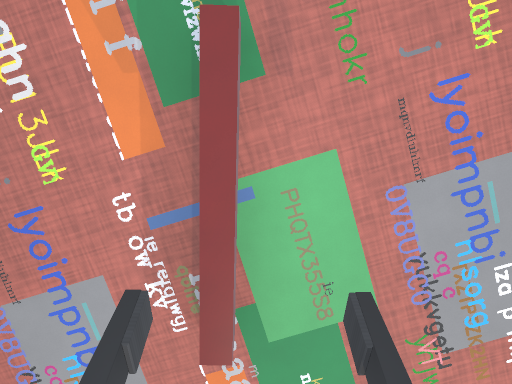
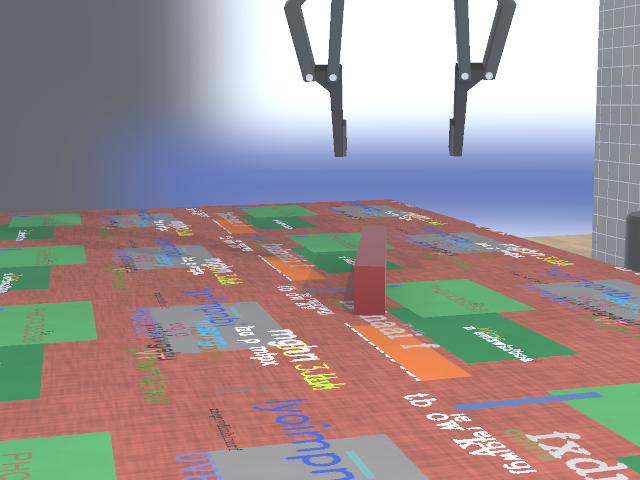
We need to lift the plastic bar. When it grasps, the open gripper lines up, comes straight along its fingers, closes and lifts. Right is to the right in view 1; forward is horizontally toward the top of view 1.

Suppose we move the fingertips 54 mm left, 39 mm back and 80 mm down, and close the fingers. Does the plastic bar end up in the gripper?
No.

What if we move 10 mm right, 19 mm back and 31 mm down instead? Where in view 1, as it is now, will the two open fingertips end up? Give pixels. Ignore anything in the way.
(195, 308) and (346, 310)

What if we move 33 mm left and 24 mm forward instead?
(47, 237) and (250, 240)

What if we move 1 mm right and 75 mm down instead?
(190, 238) and (311, 240)

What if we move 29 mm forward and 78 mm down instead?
(188, 186) and (310, 188)

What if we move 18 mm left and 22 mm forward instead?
(93, 245) and (294, 248)

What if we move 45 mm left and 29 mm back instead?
(31, 380) and (219, 381)

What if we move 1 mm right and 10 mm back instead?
(154, 331) and (346, 333)
